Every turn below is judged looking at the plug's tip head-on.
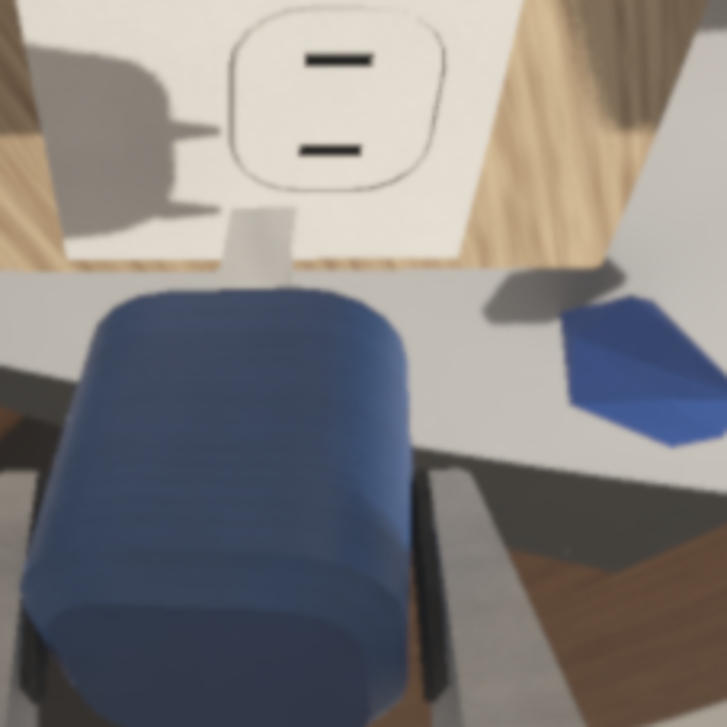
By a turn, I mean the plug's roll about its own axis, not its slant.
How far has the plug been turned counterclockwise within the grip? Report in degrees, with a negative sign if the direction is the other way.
-8

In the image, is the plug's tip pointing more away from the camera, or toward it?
away
